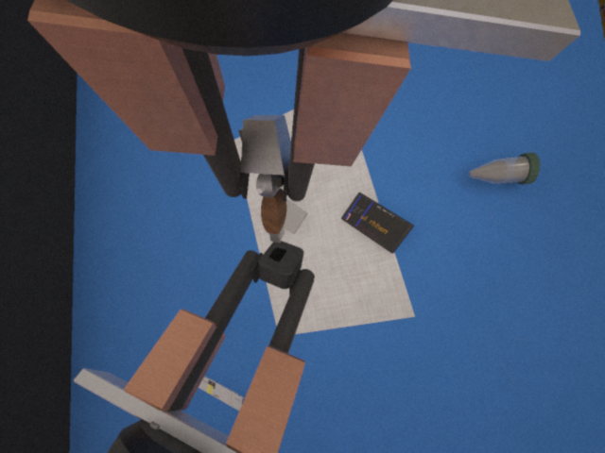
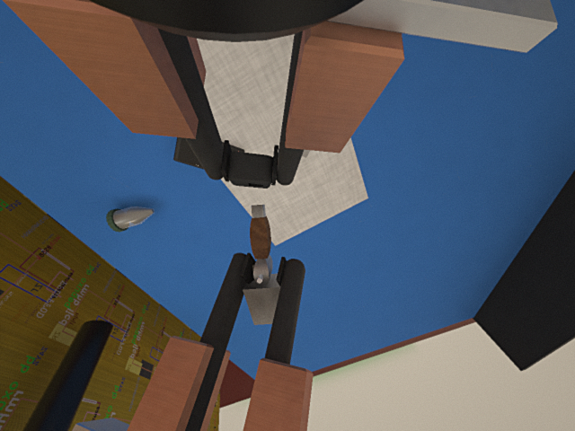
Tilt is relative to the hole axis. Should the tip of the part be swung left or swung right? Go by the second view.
It should be swung right.
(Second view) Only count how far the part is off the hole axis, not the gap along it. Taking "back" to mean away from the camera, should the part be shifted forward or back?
forward
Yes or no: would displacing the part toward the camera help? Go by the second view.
Yes
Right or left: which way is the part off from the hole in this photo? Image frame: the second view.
It's off to the right.
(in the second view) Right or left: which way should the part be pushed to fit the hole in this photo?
It should be pushed to the left.
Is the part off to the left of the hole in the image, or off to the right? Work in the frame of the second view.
It's off to the right.
